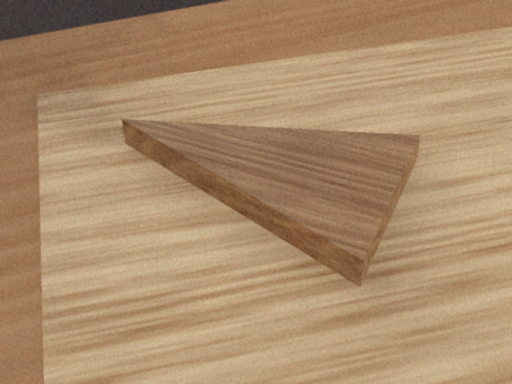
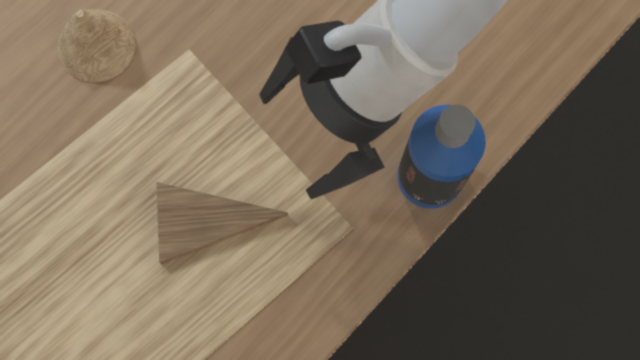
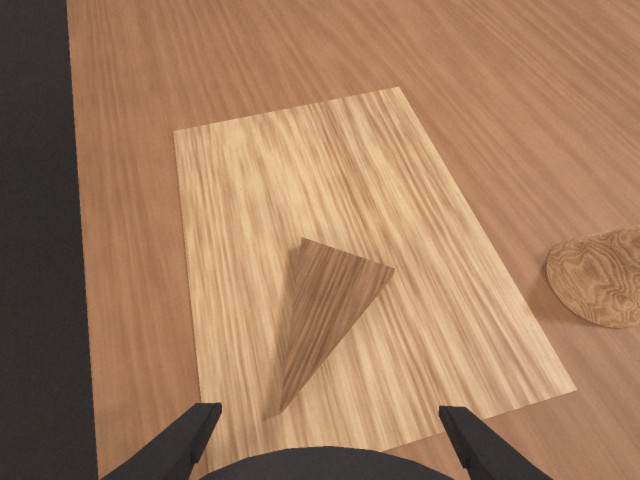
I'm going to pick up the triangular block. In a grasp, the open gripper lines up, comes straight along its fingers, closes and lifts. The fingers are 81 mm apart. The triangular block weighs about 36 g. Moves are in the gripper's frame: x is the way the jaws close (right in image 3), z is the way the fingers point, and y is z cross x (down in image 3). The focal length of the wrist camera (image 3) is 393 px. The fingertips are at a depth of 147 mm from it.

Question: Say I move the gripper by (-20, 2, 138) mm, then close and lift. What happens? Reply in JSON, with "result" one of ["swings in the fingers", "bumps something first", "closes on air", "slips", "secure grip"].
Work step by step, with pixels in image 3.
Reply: Open fingertips: (247, 301) and (358, 302)
Their height above the table: 6 mm
Way in: a finger hits the triangular block at (362, 308).
Answer: {"result": "bumps something first"}
